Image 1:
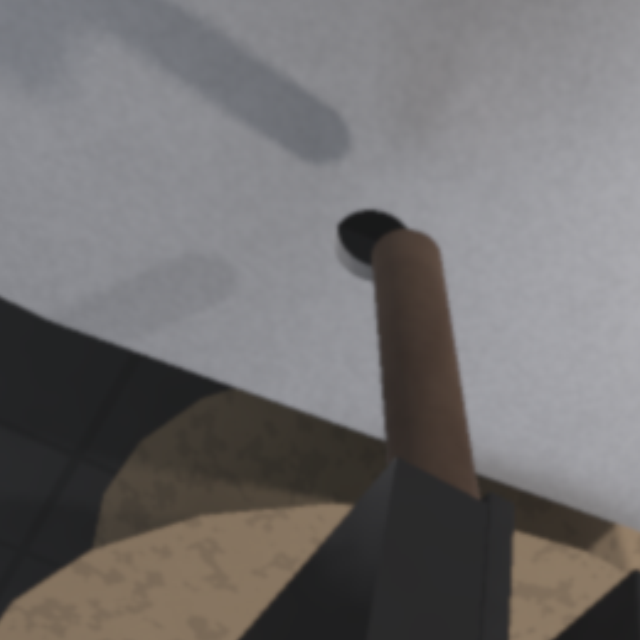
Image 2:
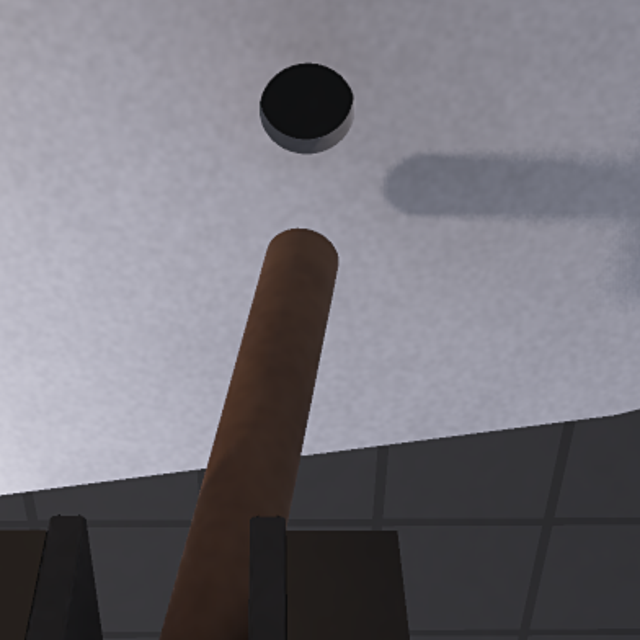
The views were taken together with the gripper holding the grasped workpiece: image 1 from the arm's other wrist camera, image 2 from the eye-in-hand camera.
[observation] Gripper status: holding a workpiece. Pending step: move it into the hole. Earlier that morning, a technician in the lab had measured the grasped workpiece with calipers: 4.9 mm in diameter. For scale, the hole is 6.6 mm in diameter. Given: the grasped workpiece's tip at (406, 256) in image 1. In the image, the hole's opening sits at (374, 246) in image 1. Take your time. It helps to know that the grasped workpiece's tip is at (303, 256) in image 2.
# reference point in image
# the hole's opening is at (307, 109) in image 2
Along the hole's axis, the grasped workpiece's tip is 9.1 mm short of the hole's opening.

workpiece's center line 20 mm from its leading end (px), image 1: (429, 450)
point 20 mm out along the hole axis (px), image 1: (336, 405)
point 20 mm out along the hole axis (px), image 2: (315, 267)
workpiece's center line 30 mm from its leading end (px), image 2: (218, 614)
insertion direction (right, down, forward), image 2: [-0.01, -0.67, 0.74]
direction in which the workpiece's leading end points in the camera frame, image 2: [0.14, -0.71, 0.69]
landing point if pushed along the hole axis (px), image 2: (300, 189)
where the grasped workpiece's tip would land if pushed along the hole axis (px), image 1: (418, 193)
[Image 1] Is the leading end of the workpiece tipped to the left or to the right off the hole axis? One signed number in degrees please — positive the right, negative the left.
-10
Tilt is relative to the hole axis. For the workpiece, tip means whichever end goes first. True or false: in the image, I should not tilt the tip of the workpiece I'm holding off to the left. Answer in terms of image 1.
True
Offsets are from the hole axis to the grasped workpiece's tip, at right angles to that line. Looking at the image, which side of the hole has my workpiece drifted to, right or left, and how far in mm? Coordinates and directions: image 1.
Right, 2.4 mm
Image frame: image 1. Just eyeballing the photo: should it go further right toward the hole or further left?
It should go further left.
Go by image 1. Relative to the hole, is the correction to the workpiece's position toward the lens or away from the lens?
Away from the lens
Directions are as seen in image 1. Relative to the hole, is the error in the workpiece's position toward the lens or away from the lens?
Toward the lens
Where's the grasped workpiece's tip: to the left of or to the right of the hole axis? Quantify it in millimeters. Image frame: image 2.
left, 0.7 mm
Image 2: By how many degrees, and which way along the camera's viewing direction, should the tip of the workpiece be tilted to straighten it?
3° away from the camera
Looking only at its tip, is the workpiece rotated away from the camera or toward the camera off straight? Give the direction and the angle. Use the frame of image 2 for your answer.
Toward the camera, 3°
